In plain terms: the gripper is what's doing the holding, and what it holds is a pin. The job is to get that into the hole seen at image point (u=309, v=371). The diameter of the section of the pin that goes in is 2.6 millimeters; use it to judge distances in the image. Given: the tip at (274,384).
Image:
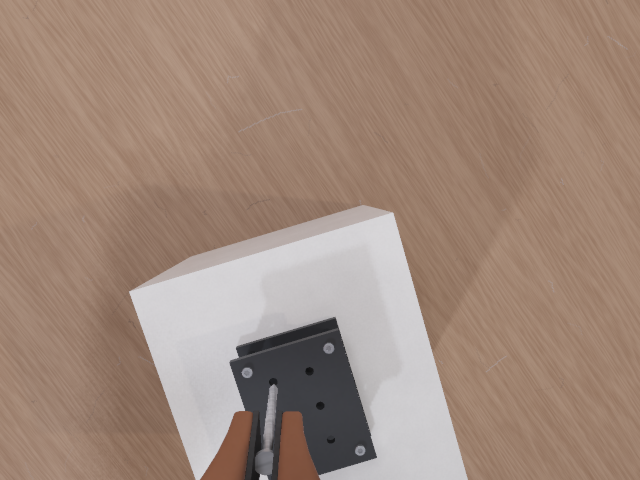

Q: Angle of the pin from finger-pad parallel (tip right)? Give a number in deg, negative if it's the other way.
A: -2
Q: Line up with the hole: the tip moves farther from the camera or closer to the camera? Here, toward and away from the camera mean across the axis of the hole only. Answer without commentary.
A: farther
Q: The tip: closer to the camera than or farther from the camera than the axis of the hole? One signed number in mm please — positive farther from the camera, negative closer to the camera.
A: -3.1
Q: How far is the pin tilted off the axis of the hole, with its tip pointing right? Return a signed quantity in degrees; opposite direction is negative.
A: -2
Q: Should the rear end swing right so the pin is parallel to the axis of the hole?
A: no
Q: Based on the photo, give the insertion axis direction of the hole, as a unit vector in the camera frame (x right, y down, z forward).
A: [-0.03, -0.11, 0.99]
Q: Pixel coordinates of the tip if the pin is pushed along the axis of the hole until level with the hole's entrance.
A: (277,361)
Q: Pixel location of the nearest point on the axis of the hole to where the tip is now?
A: (309,395)
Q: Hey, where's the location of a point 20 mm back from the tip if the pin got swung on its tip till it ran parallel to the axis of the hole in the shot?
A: (269,413)
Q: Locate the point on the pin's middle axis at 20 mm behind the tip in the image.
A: (271,411)
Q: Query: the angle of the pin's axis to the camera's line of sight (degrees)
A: 22
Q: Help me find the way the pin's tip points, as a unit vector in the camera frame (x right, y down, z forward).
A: [-0.06, -0.08, 1.00]
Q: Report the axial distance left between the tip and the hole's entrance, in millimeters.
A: 20.8
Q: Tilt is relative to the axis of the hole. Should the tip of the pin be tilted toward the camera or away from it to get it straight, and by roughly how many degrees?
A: Toward the camera, 2°
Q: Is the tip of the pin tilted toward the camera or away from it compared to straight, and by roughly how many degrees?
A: Away from the camera, 2°
